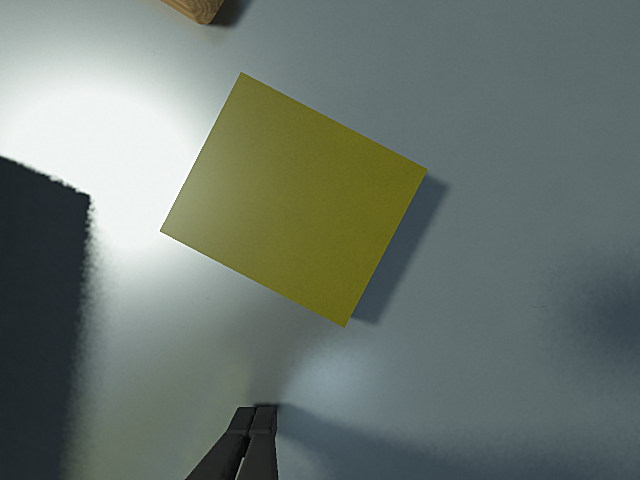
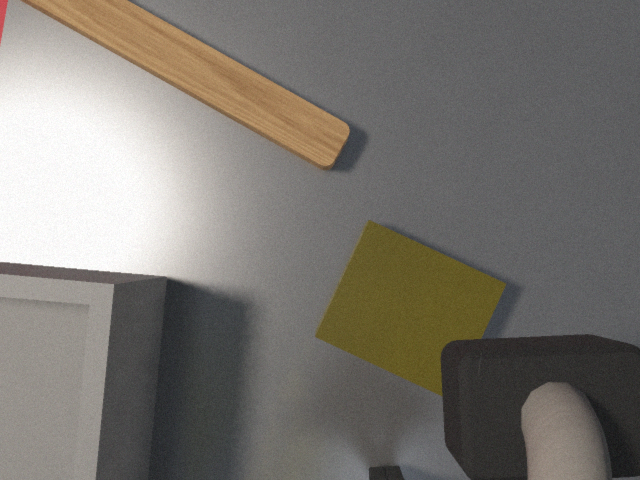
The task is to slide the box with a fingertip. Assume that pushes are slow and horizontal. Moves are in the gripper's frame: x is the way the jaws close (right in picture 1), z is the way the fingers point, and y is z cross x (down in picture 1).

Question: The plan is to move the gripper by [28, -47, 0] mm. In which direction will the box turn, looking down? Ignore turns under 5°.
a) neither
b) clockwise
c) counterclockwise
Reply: c
